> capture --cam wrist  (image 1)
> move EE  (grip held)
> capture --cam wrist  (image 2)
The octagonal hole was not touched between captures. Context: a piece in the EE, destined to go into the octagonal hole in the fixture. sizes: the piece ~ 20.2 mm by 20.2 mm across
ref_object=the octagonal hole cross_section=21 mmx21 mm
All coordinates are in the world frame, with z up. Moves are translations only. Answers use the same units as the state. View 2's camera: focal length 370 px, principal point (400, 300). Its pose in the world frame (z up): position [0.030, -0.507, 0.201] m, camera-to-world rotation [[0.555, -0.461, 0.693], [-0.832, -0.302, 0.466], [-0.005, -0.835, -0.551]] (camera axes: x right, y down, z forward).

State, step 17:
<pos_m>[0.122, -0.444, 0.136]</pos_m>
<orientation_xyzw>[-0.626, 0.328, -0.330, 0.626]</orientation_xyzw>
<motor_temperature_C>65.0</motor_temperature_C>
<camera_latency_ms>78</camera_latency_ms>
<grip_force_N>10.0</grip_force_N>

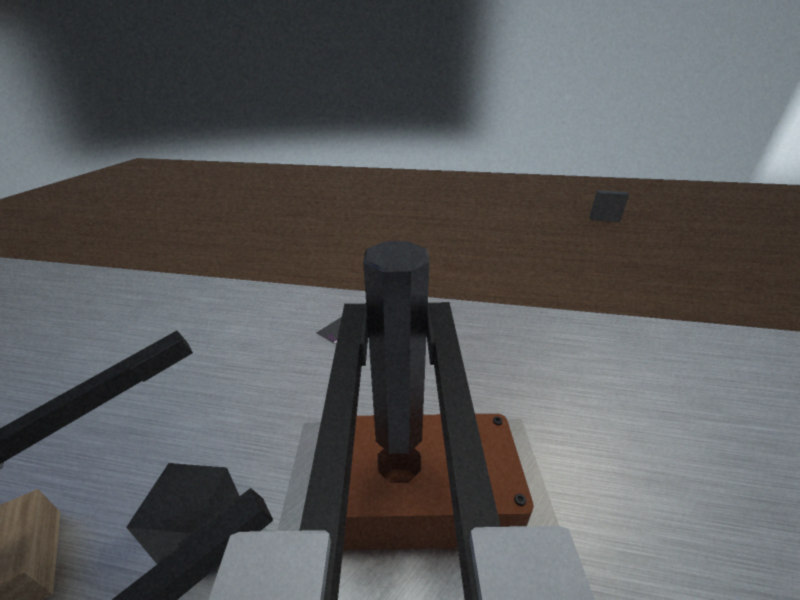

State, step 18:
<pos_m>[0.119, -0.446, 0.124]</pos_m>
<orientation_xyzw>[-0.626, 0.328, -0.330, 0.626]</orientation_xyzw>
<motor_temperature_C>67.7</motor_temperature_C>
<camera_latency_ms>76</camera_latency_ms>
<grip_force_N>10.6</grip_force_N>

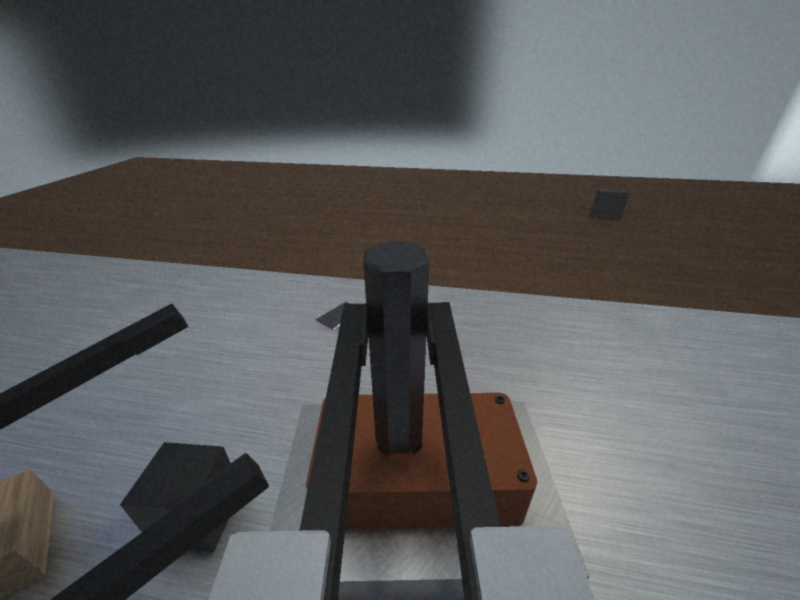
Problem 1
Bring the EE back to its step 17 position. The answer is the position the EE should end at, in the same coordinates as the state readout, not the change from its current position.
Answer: [0.122, -0.444, 0.136]
